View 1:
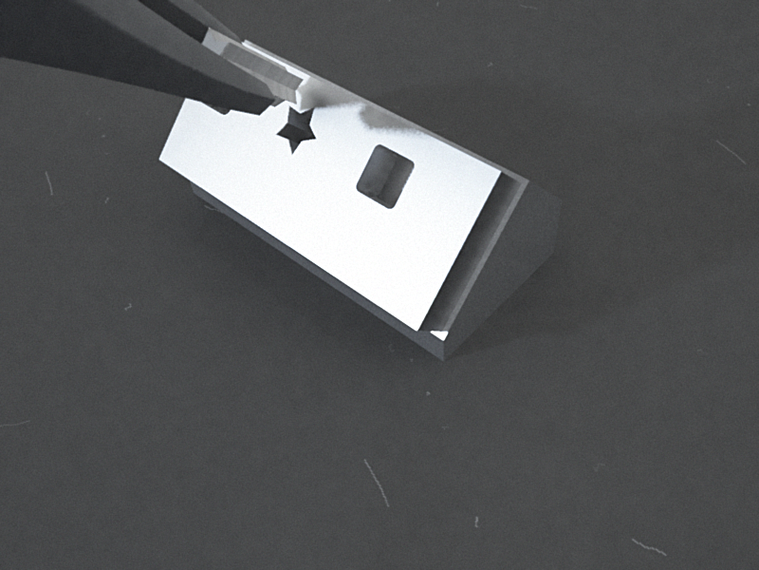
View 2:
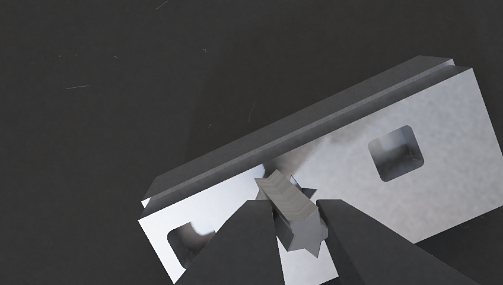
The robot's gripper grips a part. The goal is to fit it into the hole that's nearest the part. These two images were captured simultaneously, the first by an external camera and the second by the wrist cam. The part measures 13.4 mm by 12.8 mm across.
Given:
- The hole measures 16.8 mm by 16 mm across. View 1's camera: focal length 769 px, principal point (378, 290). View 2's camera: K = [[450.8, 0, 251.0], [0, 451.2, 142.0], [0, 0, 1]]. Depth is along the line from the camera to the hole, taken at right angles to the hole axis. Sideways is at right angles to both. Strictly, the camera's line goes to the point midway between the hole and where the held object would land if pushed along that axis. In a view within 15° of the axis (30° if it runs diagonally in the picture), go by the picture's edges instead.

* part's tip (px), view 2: (270, 188)

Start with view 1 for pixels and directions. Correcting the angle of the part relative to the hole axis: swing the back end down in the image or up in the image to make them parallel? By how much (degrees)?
1° up
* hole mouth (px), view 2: (294, 199)
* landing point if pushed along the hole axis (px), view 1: (298, 95)
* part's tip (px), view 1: (286, 88)
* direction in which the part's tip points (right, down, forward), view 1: [0.38, -0.01, 0.92]
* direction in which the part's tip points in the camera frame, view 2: [-0.19, -0.16, 0.97]
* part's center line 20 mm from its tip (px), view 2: (285, 206)

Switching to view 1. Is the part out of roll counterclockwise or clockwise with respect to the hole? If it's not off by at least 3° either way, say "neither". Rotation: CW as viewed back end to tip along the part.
clockwise

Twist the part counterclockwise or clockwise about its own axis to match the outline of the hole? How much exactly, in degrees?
25° counterclockwise
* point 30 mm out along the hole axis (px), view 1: (237, 102)
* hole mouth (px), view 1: (297, 128)
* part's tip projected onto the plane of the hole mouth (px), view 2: (269, 182)
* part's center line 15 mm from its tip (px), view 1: (262, 77)
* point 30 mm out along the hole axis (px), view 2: (306, 235)

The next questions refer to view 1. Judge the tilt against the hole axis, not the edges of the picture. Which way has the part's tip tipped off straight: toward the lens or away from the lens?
Away from the lens, by 10°.
